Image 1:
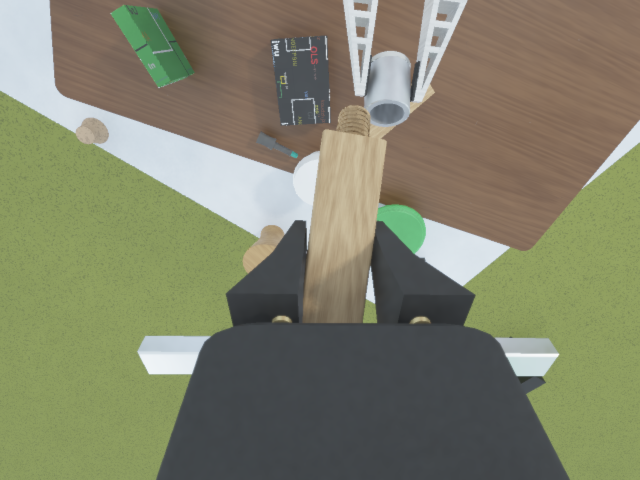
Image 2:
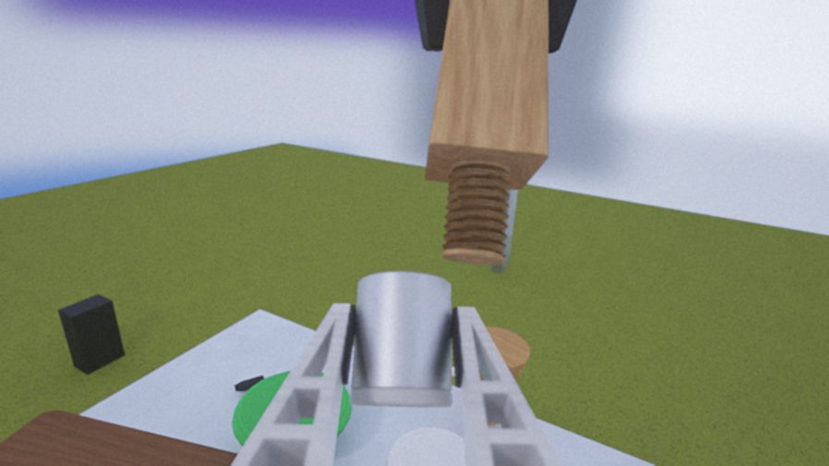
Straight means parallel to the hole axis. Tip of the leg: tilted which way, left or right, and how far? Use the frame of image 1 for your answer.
3° to the right
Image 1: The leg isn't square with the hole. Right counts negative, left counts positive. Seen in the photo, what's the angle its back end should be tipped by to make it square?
-3°
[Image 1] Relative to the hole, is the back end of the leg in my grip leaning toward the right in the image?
No
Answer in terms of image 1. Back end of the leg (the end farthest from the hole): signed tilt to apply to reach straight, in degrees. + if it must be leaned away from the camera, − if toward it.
11°
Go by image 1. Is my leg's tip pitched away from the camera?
Yes.
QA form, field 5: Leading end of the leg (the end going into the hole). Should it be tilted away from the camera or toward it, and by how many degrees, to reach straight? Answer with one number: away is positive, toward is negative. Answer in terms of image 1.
-11°
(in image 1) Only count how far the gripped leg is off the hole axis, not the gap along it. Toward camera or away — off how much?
6.4 mm toward the camera.
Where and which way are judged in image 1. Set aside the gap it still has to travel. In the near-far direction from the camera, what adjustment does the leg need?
Move it farther from the camera.
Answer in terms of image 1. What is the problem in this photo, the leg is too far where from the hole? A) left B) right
A
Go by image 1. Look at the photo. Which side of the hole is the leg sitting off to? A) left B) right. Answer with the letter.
A
